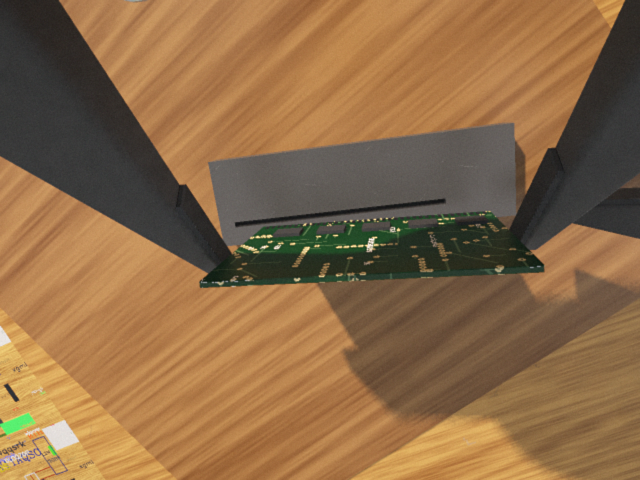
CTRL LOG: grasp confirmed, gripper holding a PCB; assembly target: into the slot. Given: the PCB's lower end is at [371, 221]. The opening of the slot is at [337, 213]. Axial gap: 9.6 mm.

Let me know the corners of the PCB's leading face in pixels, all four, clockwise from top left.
[268, 226], [484, 211], [484, 215], [268, 230]
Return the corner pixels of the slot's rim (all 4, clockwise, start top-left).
[237, 221], [441, 198], [442, 204], [238, 227]
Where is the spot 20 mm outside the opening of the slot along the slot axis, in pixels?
[335, 226]
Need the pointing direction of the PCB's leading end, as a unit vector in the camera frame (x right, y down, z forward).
[0.16, -0.26, 0.95]
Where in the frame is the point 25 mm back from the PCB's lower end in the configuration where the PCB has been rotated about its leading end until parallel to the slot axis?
[374, 240]
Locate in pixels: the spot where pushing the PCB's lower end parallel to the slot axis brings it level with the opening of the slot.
[370, 215]
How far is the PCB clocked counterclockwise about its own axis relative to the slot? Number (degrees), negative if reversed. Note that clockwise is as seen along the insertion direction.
-1
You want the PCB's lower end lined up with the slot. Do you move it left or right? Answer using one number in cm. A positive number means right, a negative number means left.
-1.19
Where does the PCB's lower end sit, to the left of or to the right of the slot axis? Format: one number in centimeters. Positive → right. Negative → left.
+1.19
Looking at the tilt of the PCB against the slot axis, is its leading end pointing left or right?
Right
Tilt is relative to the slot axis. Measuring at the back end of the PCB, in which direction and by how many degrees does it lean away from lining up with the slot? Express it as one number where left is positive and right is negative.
+5°
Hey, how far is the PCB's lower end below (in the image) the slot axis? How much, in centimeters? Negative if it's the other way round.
+0.05
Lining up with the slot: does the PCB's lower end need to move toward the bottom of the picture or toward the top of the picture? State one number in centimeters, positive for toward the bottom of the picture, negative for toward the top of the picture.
-0.05
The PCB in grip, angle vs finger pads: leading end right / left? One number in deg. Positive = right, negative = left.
+5
